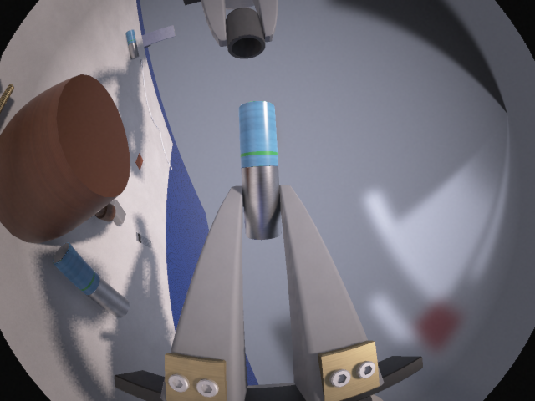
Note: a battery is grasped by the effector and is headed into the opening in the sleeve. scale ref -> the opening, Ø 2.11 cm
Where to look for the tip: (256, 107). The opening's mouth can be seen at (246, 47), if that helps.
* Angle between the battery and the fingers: 45°
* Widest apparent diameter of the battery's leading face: 36 px
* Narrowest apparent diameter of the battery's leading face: 13 px
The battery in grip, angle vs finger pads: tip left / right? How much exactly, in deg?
Left, 2°
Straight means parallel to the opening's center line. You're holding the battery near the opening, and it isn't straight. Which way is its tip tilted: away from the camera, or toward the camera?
toward
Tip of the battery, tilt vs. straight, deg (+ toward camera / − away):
4°
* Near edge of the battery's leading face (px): (255, 100)
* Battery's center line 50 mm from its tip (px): (261, 205)
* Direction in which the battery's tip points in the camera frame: [-0.05, -0.99, -0.09]
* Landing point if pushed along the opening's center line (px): (245, 33)
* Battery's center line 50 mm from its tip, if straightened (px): (271, 205)
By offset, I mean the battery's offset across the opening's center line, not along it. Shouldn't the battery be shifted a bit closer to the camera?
No
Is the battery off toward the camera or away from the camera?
toward the camera
